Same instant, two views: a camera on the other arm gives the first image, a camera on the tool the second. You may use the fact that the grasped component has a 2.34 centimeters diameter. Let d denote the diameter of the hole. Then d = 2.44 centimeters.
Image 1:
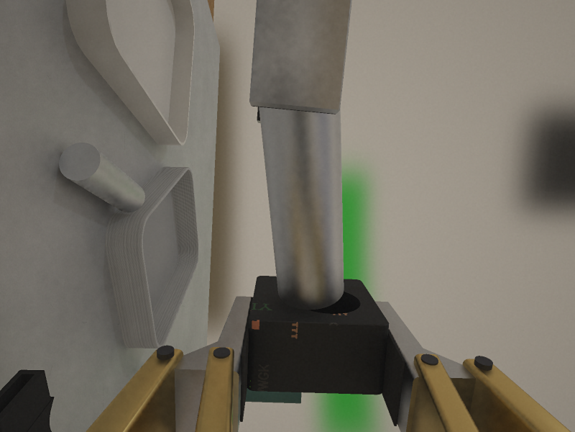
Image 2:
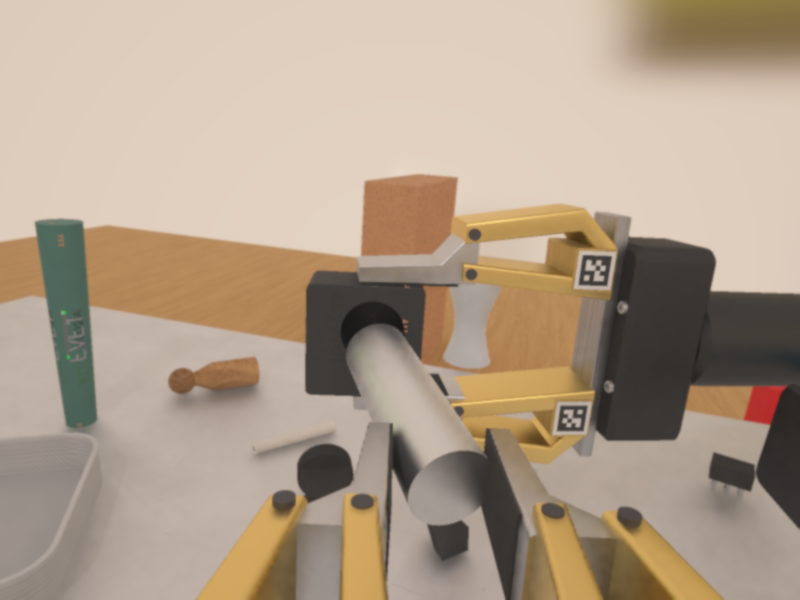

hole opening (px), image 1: (326, 299)
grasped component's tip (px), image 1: (310, 288)
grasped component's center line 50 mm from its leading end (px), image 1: (302, 151)
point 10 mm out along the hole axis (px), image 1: (328, 273)
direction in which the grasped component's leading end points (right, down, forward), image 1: [0.08, 0.91, 0.41]
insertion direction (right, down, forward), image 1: [-0.05, 0.99, 0.16]
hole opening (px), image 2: (372, 332)
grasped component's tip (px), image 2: (376, 352)
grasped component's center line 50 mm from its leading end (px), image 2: (420, 431)
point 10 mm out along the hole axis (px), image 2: (372, 341)
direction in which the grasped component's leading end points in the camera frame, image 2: [-0.30, -0.38, 0.88]
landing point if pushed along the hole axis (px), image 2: (376, 348)
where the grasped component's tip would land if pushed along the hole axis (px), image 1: (309, 301)
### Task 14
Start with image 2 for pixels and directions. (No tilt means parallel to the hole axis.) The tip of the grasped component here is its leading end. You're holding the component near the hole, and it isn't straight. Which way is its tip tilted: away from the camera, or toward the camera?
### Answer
toward
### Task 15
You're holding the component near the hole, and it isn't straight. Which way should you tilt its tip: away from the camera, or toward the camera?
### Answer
away
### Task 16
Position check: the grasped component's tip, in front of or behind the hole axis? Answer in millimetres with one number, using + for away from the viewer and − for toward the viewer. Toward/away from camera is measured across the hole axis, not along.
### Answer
6
